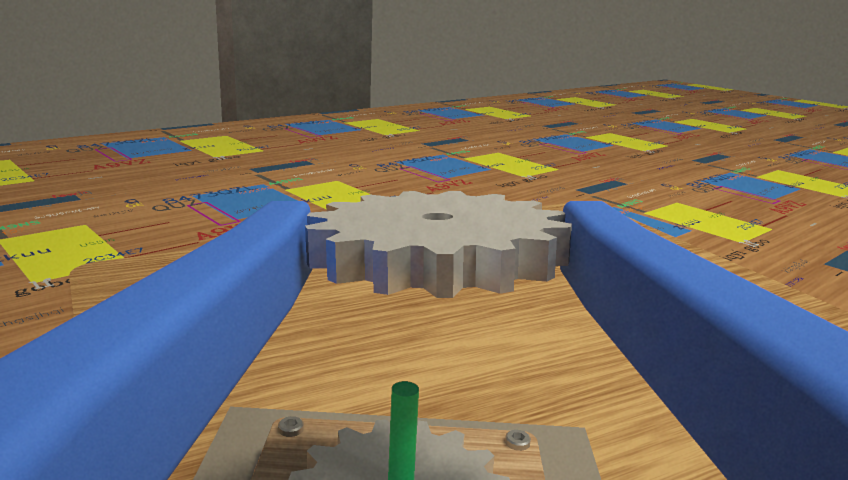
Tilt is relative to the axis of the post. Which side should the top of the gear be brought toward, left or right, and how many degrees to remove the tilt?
Right, 3°

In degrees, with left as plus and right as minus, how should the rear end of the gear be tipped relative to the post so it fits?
-3°

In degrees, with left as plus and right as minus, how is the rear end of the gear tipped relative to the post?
+3°

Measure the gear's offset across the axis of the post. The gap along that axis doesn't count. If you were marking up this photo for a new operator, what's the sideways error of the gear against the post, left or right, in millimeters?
Right, 4.9 mm

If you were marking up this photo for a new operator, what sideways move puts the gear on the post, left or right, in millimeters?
Left, 4.9 mm

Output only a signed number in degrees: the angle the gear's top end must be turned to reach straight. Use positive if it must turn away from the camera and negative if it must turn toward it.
-5
